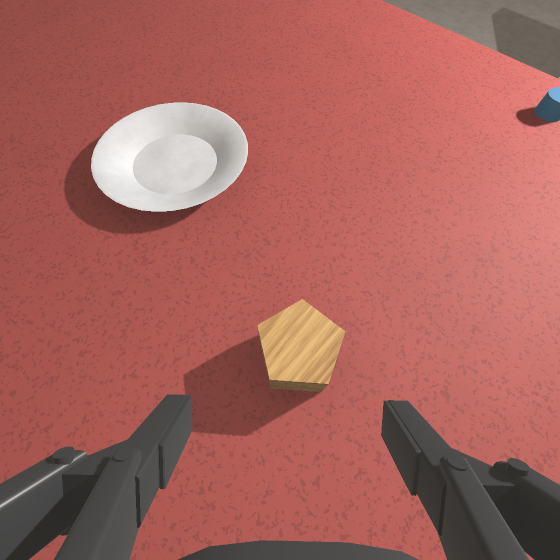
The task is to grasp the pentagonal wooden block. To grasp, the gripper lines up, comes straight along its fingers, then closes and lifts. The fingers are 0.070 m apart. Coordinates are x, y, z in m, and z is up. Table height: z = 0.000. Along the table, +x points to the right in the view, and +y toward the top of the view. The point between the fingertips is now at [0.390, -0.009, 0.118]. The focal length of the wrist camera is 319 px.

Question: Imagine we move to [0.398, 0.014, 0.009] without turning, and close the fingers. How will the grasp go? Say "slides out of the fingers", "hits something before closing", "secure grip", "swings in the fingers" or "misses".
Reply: slides out of the fingers
